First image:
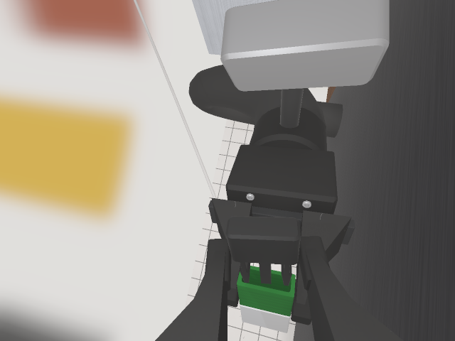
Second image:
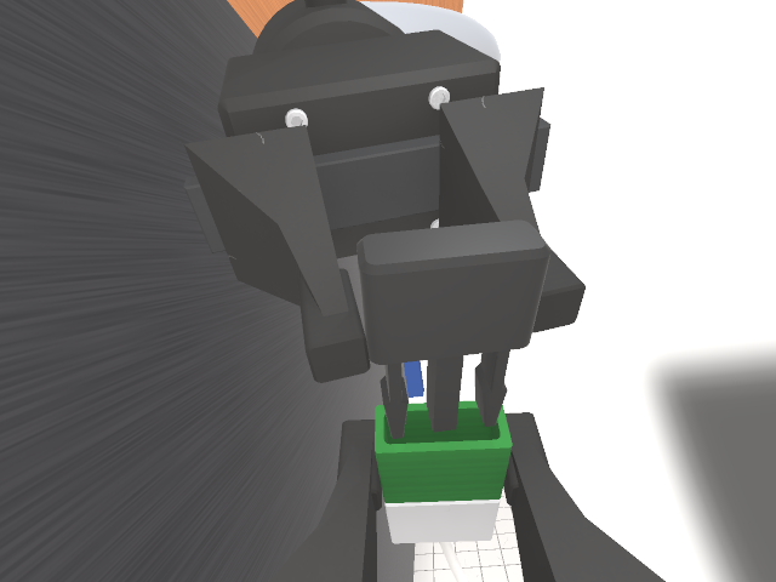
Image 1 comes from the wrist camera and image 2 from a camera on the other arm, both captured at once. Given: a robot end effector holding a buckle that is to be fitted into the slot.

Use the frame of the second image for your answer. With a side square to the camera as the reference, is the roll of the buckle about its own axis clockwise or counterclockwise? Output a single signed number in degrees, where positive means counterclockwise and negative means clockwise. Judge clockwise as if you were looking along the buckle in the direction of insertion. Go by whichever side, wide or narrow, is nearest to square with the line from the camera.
15.7
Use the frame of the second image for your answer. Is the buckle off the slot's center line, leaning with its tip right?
no
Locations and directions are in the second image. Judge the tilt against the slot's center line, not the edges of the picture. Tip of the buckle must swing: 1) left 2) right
2
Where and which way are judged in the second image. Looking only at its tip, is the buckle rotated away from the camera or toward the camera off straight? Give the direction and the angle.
Toward the camera, 2.8°
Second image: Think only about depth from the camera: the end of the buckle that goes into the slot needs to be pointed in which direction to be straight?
Away from the camera
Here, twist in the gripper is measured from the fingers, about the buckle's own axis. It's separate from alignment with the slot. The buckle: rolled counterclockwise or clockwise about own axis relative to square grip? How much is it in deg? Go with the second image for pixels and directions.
clockwise, 6.1°
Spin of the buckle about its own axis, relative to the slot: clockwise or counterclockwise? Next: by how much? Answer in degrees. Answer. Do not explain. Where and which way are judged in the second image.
counterclockwise, 7.1°
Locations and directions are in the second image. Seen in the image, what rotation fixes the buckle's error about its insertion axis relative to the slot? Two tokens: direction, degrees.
clockwise 7.1
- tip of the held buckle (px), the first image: (266, 276)
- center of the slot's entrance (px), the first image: (266, 279)
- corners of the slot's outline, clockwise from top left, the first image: (244, 267), (291, 277), (290, 292), (241, 281)
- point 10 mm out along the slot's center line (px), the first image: (266, 269)
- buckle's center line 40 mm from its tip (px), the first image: (262, 228)
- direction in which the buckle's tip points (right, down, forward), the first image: [0.14, 0.73, 0.67]
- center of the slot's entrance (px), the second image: (440, 425)
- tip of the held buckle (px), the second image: (440, 417)
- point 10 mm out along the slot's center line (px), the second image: (440, 396)
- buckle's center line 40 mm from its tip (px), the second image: (451, 248)
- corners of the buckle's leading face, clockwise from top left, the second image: (387, 409), (485, 396), (496, 425), (392, 439)
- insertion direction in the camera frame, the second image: [0.08, 0.75, 0.65]
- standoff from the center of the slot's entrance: 3 mm
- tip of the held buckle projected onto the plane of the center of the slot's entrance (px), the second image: (440, 425)
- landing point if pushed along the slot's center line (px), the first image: (266, 279)
